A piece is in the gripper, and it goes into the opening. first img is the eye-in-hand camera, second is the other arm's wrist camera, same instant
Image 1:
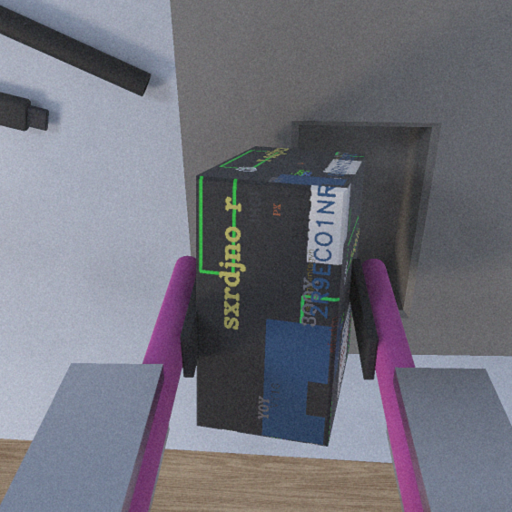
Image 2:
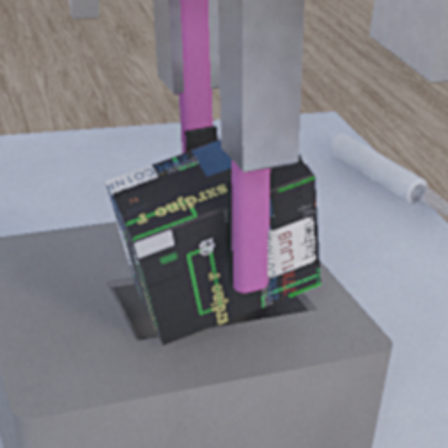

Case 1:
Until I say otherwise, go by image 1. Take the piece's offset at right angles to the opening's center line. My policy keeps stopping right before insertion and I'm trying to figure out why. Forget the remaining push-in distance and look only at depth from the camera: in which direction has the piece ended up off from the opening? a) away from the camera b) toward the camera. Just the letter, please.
b

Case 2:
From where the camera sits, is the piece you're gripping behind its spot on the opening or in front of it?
In front

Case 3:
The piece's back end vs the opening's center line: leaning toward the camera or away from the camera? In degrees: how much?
17° toward

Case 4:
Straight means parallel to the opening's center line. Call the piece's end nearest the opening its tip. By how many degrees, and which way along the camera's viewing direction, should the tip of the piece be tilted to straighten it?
17° toward the camera

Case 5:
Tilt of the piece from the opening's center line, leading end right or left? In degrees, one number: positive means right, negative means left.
9

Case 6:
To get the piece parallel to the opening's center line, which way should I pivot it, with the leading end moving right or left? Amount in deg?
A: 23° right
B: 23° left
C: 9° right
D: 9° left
D

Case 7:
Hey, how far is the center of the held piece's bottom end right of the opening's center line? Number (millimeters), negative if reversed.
-16.3

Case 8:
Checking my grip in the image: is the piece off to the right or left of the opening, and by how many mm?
Left, 16.3 mm

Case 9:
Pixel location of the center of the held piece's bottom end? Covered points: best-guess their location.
(304, 250)

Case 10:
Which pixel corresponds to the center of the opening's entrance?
(356, 229)

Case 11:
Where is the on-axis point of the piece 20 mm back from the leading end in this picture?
(291, 273)

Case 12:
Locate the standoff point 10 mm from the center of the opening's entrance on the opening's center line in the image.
(360, 246)

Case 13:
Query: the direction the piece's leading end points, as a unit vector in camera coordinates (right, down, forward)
[0.20, -0.29, 0.94]

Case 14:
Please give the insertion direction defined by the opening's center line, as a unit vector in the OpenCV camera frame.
[0.00, -0.54, 0.84]

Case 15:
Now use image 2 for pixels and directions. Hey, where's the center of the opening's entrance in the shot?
(209, 295)

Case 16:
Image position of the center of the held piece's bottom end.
(226, 286)

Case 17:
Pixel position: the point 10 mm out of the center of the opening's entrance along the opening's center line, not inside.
(211, 271)

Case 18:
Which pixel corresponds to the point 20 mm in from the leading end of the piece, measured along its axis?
(219, 246)

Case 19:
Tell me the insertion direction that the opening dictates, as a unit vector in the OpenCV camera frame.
[-0.03, 0.79, 0.62]

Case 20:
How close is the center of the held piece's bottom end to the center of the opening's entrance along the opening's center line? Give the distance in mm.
13.4 mm

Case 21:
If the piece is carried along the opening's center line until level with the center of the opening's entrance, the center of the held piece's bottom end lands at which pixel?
(224, 318)

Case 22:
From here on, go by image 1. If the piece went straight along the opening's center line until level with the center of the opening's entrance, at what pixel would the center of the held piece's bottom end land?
(303, 227)

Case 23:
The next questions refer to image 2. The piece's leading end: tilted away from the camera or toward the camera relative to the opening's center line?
Away

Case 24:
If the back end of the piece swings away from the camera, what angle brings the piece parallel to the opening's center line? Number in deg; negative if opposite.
17
